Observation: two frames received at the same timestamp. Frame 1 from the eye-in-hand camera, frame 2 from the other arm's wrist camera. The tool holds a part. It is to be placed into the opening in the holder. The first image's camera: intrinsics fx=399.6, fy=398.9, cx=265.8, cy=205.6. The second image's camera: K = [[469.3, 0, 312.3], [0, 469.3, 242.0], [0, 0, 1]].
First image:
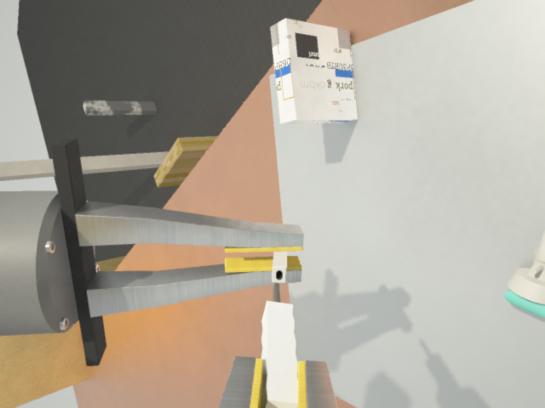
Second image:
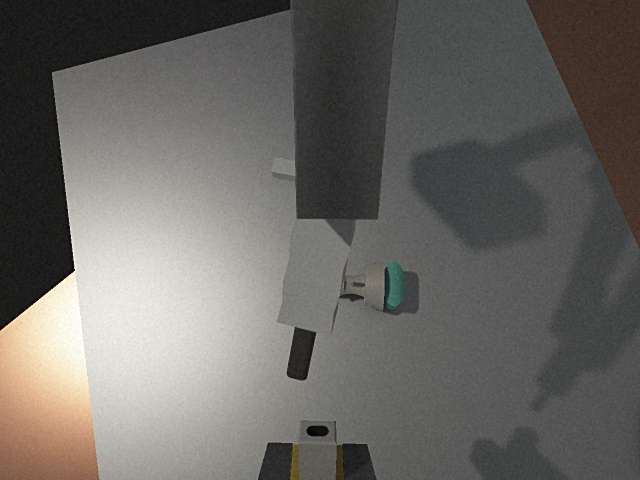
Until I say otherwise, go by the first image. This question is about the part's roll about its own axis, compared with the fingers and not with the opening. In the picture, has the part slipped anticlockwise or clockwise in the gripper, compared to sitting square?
clockwise

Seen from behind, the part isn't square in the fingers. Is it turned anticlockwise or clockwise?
clockwise

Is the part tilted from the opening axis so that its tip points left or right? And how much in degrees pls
left, 4.0 degrees

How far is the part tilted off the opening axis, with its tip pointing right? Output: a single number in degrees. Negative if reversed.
-4.0

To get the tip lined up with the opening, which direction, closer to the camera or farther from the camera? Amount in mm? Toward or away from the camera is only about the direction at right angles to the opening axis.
farther, 4.1 mm

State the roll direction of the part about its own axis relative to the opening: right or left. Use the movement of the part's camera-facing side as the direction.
right

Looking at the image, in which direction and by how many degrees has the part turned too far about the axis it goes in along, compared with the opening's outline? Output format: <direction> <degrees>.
clockwise 9.6

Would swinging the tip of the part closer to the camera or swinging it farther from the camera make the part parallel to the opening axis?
farther

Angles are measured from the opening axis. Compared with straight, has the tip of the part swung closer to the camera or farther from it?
closer
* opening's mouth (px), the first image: x=279, y=275
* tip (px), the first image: x=276, y=286
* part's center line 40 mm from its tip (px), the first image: x=279, y=378
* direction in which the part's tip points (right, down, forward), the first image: [0.00, -0.49, 0.87]
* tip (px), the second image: x=296, y=375
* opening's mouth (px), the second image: x=317, y=430
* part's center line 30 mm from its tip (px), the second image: x=324, y=232
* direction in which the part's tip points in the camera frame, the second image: [-0.17, 0.90, 0.40]
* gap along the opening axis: 15.8 mm
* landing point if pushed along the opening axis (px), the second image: x=297, y=433
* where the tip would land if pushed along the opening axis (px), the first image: x=277, y=266

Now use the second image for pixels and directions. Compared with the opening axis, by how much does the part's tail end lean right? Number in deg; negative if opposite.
9.6
